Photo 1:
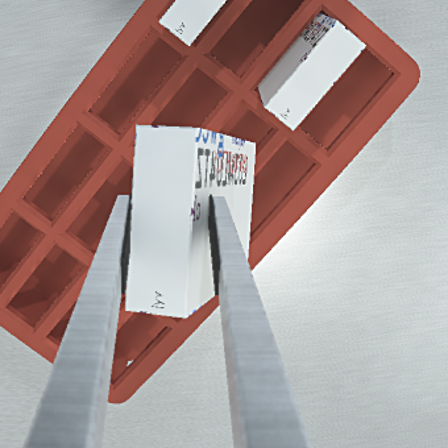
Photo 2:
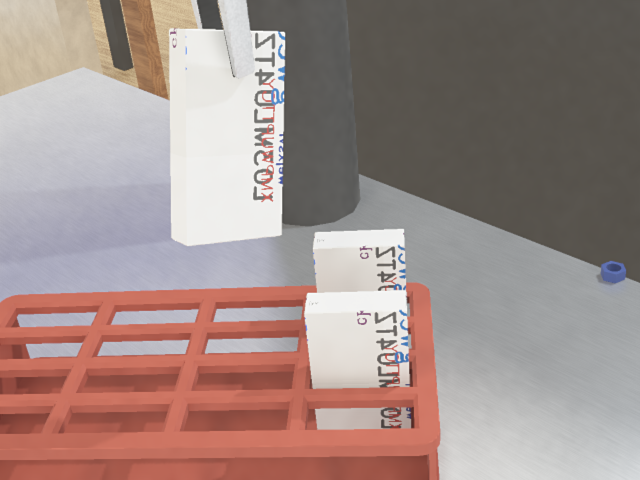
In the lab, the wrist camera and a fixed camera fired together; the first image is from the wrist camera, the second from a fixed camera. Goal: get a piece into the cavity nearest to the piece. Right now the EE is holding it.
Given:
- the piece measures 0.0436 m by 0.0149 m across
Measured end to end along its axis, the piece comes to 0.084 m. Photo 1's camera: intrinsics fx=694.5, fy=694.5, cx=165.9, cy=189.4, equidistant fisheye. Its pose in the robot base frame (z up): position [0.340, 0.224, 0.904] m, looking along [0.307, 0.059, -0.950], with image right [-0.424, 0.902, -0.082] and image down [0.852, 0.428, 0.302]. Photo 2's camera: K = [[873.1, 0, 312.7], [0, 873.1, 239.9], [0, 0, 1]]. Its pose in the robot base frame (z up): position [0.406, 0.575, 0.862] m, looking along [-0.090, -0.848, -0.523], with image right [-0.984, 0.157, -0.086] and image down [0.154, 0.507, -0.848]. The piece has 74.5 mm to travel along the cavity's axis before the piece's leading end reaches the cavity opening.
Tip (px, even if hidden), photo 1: [230, 205]
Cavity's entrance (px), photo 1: [224, 156]
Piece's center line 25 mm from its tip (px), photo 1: [215, 208]
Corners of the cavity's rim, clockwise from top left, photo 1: [242, 104], [273, 129], [207, 205], [177, 182]
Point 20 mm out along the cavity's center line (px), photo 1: [224, 168]
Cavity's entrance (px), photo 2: [243, 374]
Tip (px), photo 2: [227, 237]
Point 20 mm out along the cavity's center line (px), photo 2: [237, 340]
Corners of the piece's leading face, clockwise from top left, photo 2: [172, 239], [263, 229], [279, 235], [187, 246]
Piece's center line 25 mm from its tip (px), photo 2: [227, 178]
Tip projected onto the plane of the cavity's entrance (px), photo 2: [249, 374]
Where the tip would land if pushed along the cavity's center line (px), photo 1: [229, 151]
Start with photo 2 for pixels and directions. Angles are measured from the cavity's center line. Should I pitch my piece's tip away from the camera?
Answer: Yes.
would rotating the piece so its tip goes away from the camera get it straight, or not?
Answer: yes
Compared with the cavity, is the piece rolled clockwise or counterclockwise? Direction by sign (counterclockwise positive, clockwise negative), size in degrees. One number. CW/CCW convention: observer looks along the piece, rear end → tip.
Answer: 37
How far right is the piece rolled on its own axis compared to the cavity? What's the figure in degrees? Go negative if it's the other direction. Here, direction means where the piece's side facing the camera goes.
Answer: 37
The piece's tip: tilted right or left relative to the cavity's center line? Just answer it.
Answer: Left
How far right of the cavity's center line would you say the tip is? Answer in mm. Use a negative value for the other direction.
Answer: 2.8
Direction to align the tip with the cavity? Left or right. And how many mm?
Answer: 2.8 mm left
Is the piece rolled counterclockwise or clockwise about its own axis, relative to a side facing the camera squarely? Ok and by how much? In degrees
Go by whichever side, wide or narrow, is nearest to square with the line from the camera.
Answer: 27° counterclockwise
